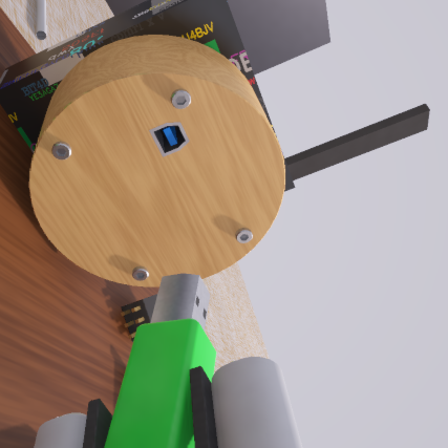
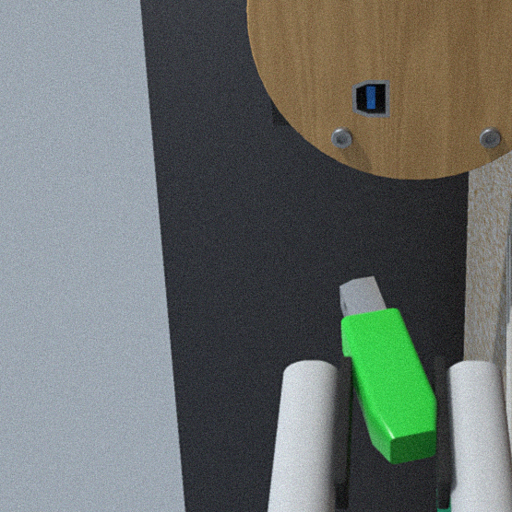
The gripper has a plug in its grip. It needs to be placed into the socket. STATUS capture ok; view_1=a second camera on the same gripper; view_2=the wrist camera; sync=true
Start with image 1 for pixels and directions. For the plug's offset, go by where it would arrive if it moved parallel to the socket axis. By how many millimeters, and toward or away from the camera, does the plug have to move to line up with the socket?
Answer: 7 mm away from the camera.
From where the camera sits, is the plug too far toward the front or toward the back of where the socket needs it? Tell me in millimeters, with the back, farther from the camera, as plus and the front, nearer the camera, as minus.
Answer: -7 mm
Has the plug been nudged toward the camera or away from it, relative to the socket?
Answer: Toward it
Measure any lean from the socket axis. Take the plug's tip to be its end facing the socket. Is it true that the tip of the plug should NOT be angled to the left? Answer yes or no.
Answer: no
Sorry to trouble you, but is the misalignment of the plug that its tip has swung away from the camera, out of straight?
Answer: No
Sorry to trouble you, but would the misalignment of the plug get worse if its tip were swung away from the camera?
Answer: No
